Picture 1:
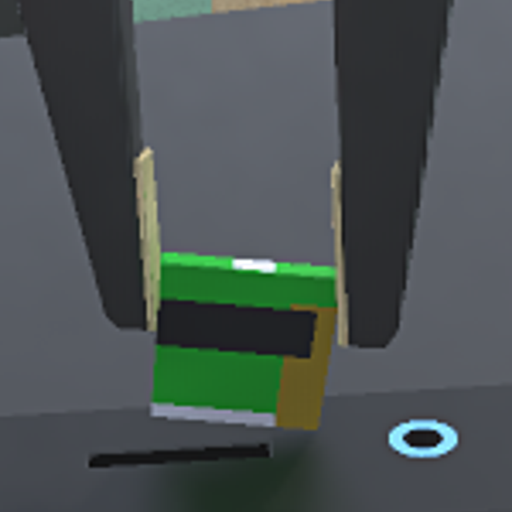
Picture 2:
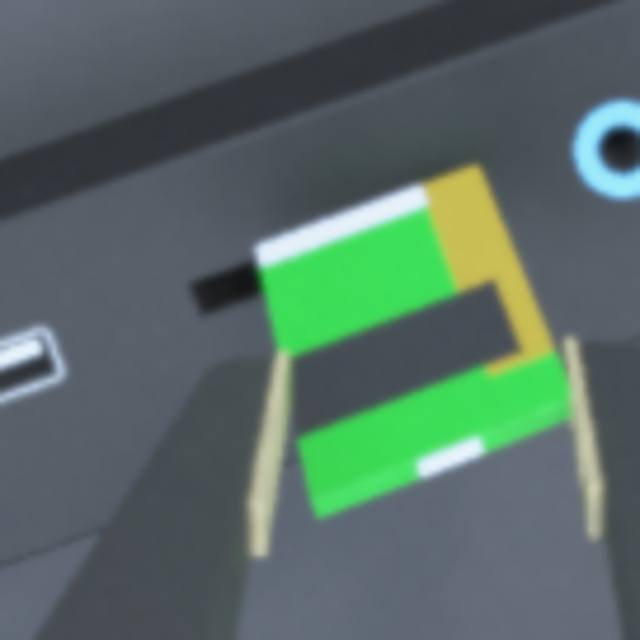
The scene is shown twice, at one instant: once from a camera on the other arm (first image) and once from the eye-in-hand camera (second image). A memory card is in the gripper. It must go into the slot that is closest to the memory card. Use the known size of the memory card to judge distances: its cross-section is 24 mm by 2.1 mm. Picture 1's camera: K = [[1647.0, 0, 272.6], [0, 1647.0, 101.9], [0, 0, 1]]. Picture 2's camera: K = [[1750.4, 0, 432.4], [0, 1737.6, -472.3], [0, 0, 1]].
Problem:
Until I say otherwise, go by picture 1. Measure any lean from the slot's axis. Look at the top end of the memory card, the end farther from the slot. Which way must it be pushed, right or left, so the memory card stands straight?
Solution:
Left

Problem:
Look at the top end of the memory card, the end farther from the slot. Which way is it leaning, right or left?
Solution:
Right

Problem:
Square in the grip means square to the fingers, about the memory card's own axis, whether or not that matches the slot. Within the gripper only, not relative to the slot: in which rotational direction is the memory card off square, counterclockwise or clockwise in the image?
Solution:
Counterclockwise

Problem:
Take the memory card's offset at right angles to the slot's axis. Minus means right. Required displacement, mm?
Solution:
8.4 mm

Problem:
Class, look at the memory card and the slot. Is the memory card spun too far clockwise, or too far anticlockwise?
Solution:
clockwise

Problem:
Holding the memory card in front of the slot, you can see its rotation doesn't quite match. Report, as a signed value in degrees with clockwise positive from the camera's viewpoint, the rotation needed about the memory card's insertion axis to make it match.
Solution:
-4 degrees

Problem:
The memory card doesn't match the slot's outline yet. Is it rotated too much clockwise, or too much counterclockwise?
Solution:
It's rotated too much clockwise.

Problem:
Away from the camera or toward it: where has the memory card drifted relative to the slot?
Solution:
Away from it

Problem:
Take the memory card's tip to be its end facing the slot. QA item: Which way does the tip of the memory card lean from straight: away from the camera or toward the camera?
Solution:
The tip leans 22° away from the camera.

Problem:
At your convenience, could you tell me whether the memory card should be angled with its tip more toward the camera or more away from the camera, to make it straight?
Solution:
Toward
